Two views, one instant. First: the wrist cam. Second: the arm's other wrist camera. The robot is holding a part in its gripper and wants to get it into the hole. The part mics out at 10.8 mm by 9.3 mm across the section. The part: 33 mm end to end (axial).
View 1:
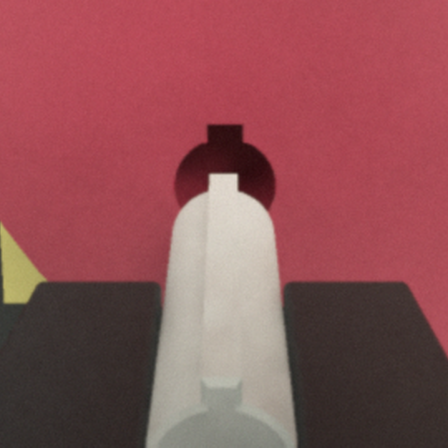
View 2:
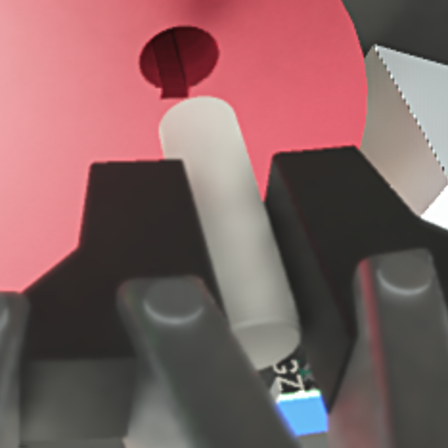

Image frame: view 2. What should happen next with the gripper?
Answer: It's lined up and straight, so push it straight in.
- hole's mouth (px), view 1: [225, 186]
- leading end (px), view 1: [223, 235]
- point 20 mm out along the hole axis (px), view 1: [224, 277]
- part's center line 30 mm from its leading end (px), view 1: [221, 443]
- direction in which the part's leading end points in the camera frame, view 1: [0.00, -0.25, 0.97]
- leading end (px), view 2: [197, 123]
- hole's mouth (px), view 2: [179, 59]
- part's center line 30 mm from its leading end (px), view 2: [248, 325]
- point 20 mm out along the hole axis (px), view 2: [207, 164]
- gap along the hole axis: 13 mm
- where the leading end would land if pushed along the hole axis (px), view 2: [180, 61]
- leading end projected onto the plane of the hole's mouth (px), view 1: [223, 183]
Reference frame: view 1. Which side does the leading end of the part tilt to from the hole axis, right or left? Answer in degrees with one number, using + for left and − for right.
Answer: 0.0
